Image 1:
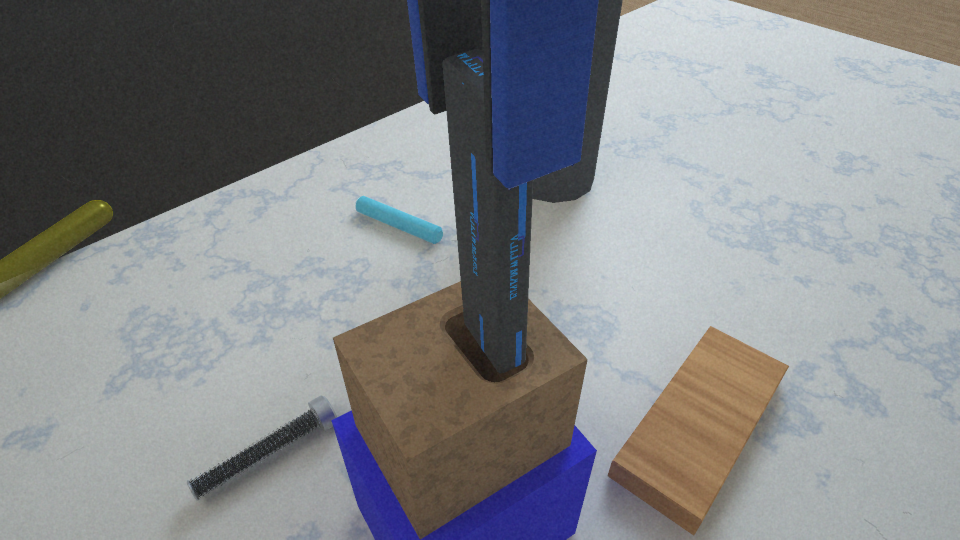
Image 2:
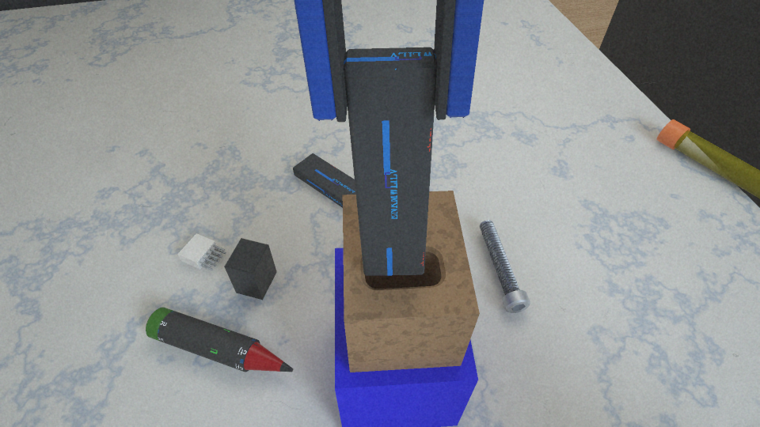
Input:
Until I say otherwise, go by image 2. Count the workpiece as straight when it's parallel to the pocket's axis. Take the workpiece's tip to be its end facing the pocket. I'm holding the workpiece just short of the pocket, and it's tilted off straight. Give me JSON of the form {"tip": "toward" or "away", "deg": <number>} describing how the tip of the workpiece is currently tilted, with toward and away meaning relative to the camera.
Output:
{"tip": "toward", "deg": 3.2}

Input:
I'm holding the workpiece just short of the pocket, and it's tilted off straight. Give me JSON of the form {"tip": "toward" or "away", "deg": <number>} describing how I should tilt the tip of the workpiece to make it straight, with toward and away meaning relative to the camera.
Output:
{"tip": "away", "deg": 3.2}

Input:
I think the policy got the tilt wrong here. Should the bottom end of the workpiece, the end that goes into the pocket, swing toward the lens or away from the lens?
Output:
away

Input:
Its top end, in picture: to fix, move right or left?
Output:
right

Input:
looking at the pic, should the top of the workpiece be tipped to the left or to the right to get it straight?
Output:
right

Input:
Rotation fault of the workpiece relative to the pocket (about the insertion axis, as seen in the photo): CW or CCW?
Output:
CW

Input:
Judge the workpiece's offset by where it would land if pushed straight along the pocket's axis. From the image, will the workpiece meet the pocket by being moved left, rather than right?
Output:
No

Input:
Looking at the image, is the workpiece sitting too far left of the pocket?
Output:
Yes

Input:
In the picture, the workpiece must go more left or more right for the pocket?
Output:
More right

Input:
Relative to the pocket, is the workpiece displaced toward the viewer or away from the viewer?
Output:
Toward the viewer

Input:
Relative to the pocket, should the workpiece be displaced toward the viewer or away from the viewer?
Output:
Away from the viewer
